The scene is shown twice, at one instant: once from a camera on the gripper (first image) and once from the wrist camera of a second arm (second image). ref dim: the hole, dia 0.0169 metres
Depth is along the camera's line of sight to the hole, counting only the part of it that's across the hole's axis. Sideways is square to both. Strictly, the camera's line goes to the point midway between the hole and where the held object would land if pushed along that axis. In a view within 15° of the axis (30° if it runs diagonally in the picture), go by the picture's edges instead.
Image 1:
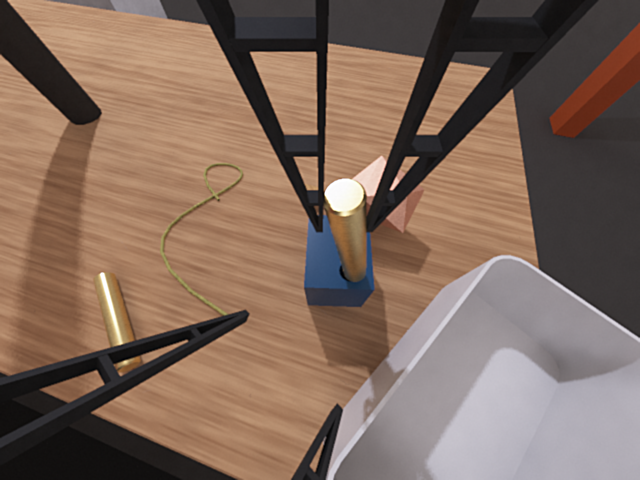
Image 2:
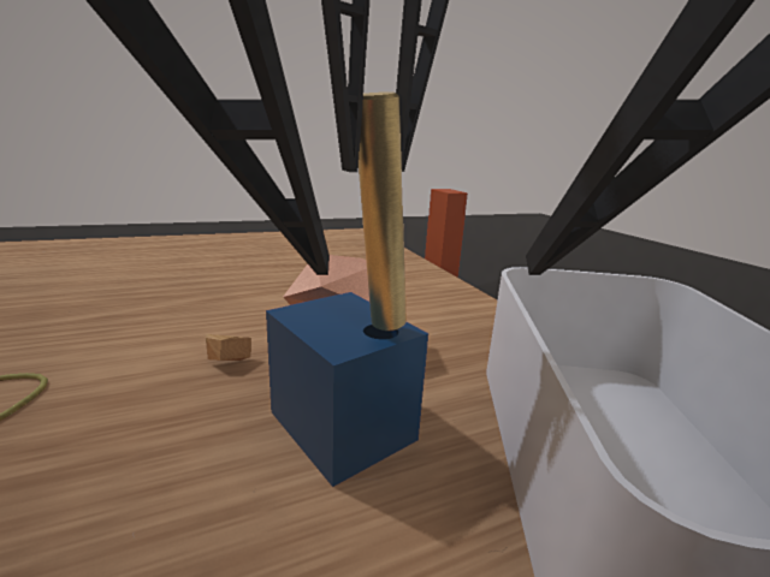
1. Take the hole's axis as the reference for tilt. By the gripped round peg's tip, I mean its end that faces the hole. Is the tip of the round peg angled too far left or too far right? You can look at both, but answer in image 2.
Too far right

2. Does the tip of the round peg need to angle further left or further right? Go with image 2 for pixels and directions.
Further left

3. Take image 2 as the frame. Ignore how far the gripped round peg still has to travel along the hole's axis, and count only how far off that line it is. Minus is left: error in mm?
3.5 mm

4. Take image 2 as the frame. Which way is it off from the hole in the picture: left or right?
Right

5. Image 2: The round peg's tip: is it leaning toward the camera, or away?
away

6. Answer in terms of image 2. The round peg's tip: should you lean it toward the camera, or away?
toward

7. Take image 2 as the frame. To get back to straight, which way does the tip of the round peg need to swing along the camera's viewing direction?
Toward the camera
